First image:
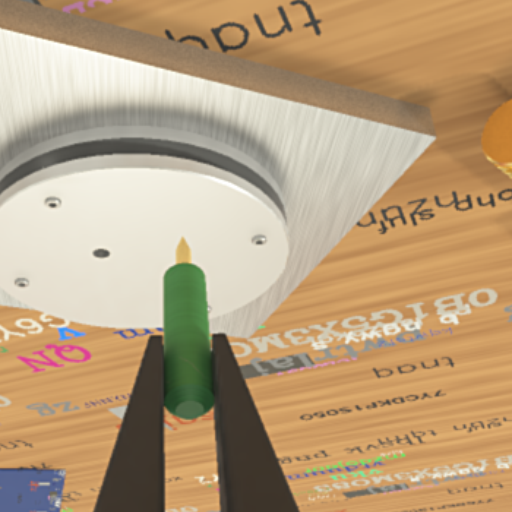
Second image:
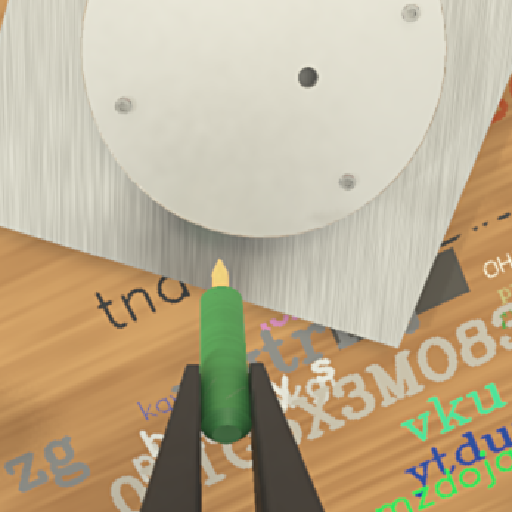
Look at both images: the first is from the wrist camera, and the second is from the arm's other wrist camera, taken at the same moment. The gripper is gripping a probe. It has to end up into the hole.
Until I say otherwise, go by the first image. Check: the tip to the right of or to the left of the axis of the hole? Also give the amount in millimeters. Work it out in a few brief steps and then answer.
Tip at (182, 237), hole at (101, 253)
Gap along the axis ≈ 19.8 mm
Pushed straight in, it lands at (181, 167)
Its miss has a component of 78.1 px to the right
Scale that way ≈ 3.95 px/mm
Offset = 78.1 / 3.95 = 19.8 mm
=> 19.8 mm right
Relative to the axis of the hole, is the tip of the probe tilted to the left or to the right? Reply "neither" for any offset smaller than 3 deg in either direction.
neither
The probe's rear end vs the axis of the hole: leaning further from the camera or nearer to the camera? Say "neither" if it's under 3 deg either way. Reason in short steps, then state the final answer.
If it were straight, the probe would be seen about 57° from end-on
It's seen about 37° from end-on
Its rear end leans 57 - 37 = 20° nearer to the camera, so its tip points further from the camera
=> nearer
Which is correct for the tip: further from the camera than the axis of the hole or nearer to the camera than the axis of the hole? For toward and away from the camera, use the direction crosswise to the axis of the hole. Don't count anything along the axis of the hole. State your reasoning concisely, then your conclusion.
Tip at (182, 237), hole at (101, 253)
Gap along the axis ≈ 19.8 mm
Pushed straight in, it lands at (181, 167)
Its miss has a component of 87.0 px nearer to the camera
Scale that way ≈ 2.22 px/mm
Offset = 87.0 / 2.22 = 39.2 mm
=> nearer
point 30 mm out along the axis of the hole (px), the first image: (96, 354)
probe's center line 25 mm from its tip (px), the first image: (185, 312)
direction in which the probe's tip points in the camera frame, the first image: [-0.07, -0.59, 0.81]
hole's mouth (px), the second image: (308, 77)
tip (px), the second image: (219, 260)
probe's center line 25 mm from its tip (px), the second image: (222, 335)
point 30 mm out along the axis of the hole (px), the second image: (327, 86)
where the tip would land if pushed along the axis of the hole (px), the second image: (217, 237)
